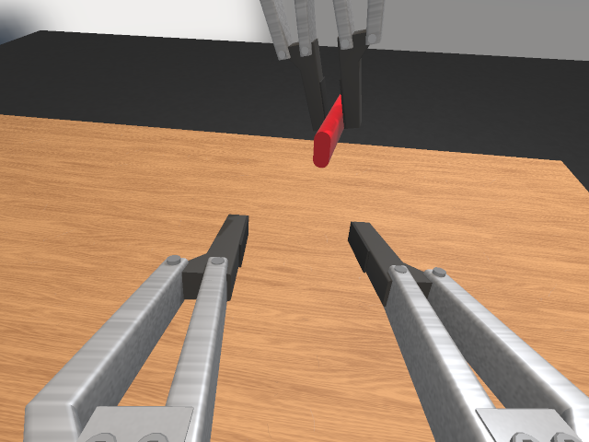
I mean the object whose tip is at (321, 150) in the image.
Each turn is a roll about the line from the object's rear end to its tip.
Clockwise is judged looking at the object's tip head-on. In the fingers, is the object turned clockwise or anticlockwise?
Clockwise
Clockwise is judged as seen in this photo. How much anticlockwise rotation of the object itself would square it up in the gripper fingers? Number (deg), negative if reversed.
11.8
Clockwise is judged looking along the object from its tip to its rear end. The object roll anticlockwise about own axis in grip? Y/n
No
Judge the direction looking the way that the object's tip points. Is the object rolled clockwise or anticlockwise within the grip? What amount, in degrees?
Anticlockwise, 11.8°
